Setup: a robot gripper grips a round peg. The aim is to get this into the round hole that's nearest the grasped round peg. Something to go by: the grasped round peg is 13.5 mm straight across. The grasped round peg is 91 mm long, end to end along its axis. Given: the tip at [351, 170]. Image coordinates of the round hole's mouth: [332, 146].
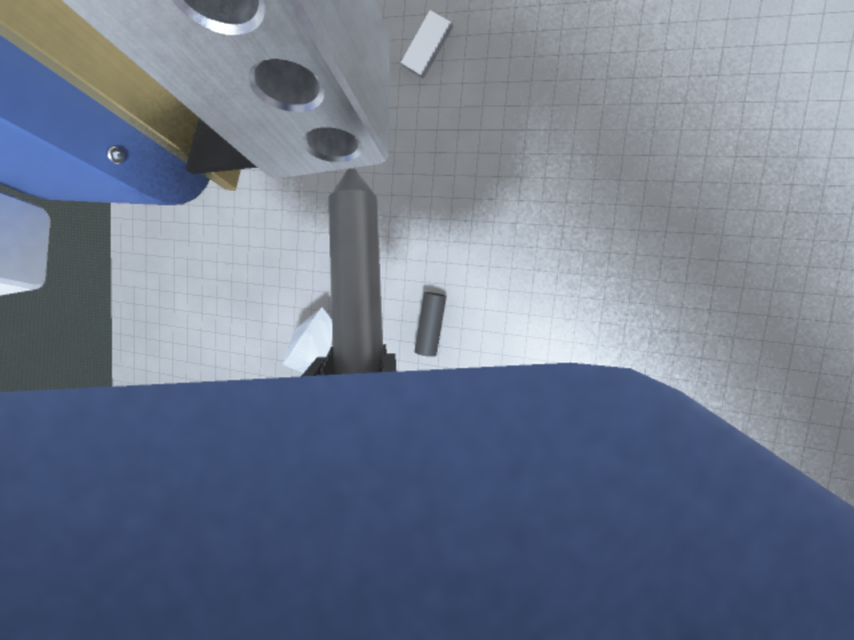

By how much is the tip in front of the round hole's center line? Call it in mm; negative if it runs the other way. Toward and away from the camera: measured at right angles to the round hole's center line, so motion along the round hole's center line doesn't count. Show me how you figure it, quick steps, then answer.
Tip at [351, 170], round hole at [332, 146]
Gap along the axis ≈ 6.2 mm
Pushed straight in, it lands at [352, 151]
Its miss has a component of 2.7 px away from the viewer
Scale that way ≈ 2.04 px/mm
Offset = 2.7 / 2.04 = 1.3 mm
Answer: -1.3
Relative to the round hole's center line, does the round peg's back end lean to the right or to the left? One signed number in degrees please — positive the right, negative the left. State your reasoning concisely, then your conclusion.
Tip at [351, 170]
50 mm back along its center line: [358, 349]
If it were straight, that would be at [345, 348]
The difference has a component of 13.6 px to the right
At about 3.86 px/mm, that's 13.6 / 3.86 = 3.5 mm
Its back end leans asin(3.5 / 50) = 4° that way, so its tip points to the left
Answer: 4
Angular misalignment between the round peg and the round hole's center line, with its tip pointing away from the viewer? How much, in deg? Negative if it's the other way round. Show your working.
If it were straight, the round peg would be seen about 60° from end-on
It's seen about 66° from end-on
Its back end leans 66 - 60 = 6° away from the viewer, so its tip points toward the viewer
Answer: -6
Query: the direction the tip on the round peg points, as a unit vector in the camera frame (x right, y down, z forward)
[-0.05, -0.99, 0.09]
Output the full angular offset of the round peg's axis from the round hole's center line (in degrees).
7
